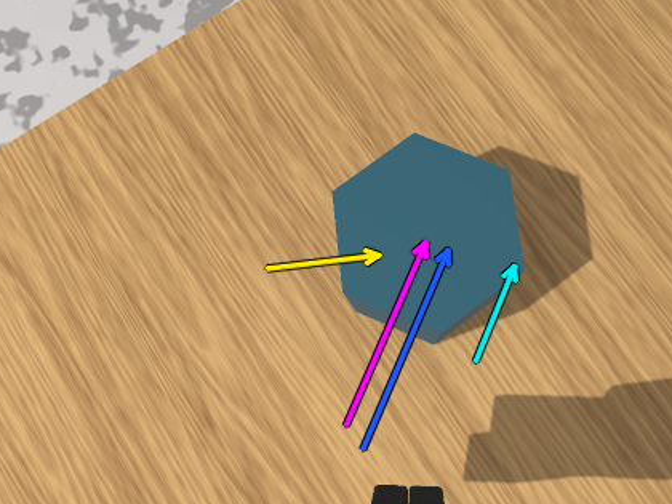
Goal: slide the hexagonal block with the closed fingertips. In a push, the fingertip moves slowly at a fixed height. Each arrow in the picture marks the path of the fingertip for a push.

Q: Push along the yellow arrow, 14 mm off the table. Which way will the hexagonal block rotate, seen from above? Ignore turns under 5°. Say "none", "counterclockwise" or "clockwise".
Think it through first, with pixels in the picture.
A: The push goes from [267, 268] to [378, 255].
In the picture, it goes mostly right.
The center of mass is at [425, 248]. Projected to the push's height, it's at [424, 252].
The push's line passes through the center of mass.
Pushing right, through the center of mass, slides it with almost no turn.
Answer: none
